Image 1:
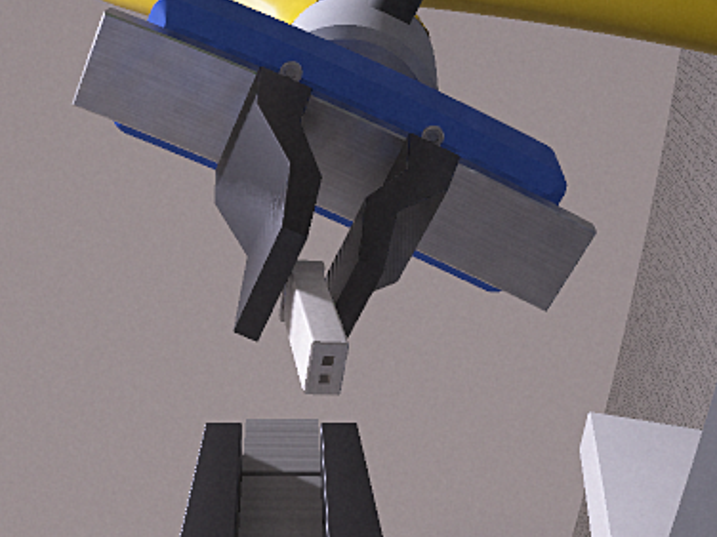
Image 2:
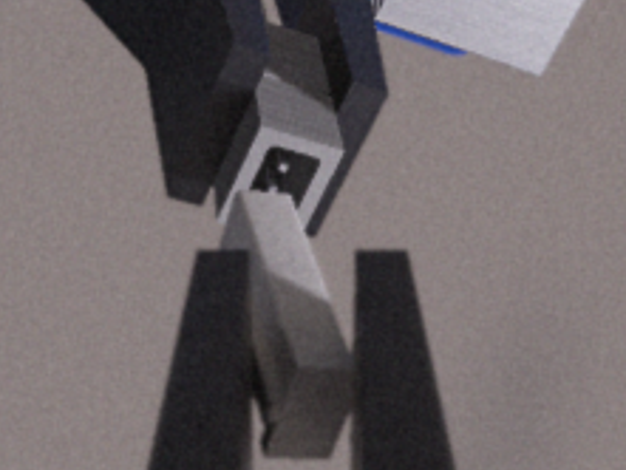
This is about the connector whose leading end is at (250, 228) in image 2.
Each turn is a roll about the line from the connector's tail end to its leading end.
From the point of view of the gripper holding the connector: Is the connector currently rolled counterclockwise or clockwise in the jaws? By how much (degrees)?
16° clockwise
